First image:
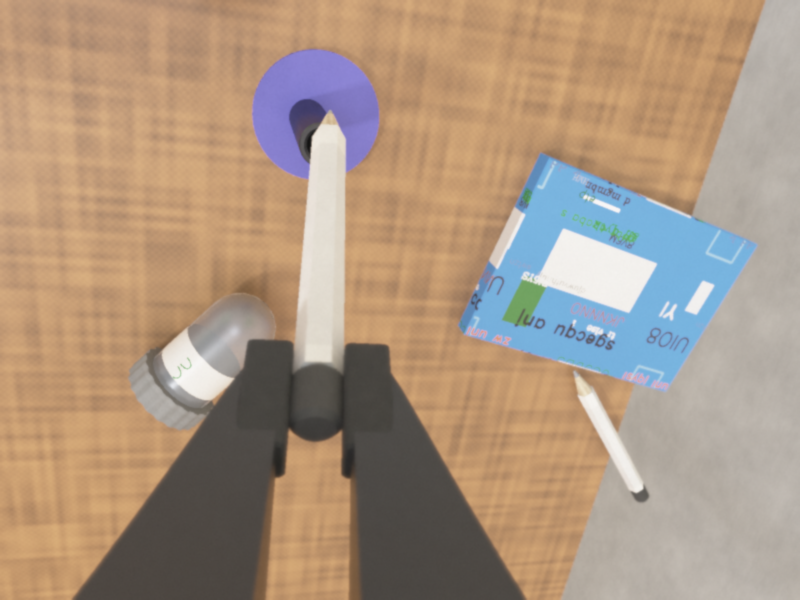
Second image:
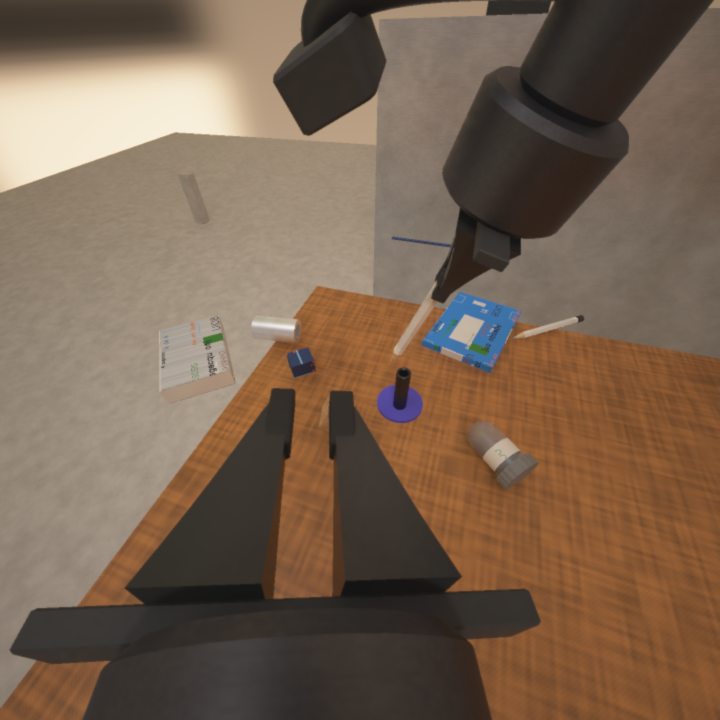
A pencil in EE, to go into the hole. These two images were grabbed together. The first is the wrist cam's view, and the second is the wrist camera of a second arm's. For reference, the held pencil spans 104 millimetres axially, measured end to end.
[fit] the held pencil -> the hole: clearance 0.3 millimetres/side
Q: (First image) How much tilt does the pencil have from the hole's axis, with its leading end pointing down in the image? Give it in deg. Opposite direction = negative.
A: -17

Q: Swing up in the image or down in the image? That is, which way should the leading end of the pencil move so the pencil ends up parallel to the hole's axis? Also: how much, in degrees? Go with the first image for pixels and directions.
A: down, 17 degrees

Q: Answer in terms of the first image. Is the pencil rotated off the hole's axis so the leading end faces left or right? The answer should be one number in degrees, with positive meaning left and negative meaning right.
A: -8

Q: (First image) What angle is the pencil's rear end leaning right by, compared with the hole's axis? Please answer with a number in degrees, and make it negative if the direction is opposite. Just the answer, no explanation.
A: -8

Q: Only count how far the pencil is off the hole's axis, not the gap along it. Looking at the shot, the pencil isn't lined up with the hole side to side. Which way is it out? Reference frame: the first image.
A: Right

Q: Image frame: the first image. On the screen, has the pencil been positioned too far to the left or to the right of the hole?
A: It has been positioned too far to the right.

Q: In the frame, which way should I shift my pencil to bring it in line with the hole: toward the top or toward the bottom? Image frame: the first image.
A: bottom

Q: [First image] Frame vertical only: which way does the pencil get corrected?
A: Toward the bottom
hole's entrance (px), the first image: (321, 145)
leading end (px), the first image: (330, 111)
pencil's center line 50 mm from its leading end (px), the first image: (325, 219)
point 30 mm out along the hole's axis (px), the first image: (334, 170)
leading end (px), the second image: (392, 360)
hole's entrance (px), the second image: (403, 372)
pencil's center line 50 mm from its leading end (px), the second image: (414, 325)
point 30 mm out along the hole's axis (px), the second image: (407, 348)
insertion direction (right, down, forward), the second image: [0.02, 0.68, 0.73]
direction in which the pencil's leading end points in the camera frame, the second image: [-0.24, 0.50, 0.83]
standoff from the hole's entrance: 11.6 mm
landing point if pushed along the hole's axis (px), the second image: (391, 369)
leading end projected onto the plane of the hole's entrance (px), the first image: (325, 104)
